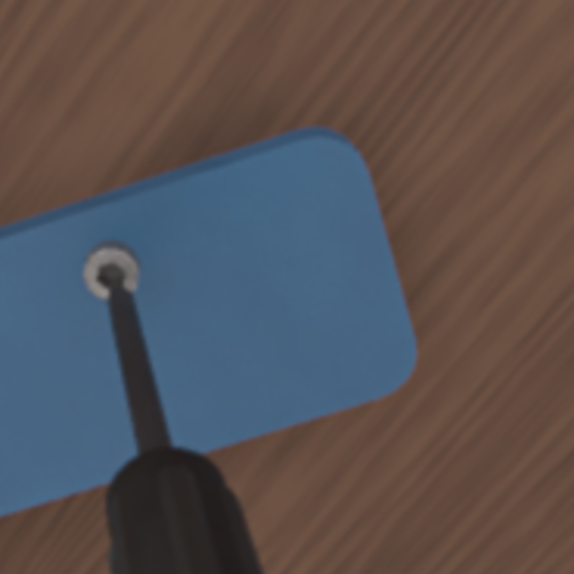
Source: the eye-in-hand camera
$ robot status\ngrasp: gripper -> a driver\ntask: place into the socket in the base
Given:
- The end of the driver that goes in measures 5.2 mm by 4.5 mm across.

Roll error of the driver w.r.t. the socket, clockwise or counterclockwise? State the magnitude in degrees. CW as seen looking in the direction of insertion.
Can't tell exactly from this view: probably between 8 degrees clockwise and 20 degrees counterclockwise. I'd look again from closer, or from another side.

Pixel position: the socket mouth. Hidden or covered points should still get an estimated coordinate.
[111, 276]

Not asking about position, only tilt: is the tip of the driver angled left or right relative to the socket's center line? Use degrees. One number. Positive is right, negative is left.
-7

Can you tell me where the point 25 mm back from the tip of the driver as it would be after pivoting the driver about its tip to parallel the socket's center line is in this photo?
[114, 349]

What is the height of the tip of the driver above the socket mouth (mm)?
6

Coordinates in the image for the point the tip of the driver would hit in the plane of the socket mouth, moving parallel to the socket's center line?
[120, 286]

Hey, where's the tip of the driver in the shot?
[119, 297]

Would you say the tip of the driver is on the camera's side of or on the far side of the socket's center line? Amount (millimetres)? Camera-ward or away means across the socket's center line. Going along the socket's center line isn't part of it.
2 mm to the far side

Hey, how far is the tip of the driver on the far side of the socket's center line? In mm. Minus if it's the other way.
2
